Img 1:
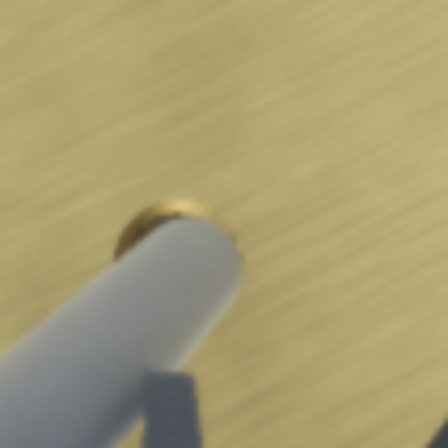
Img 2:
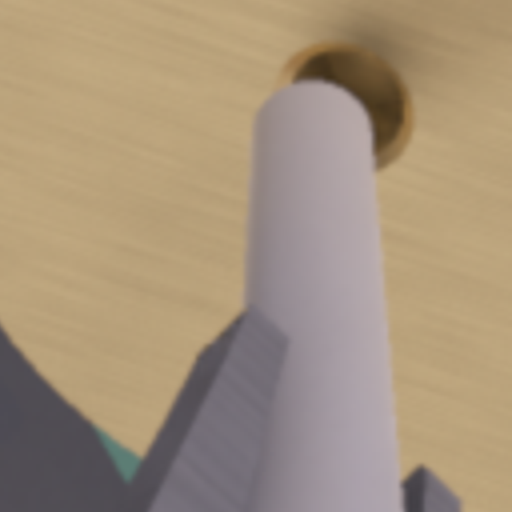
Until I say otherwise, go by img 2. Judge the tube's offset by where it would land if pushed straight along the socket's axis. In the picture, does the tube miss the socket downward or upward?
It misses upward in the picture.
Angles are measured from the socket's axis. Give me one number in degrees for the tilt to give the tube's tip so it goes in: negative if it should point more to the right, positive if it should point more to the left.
-17.4°
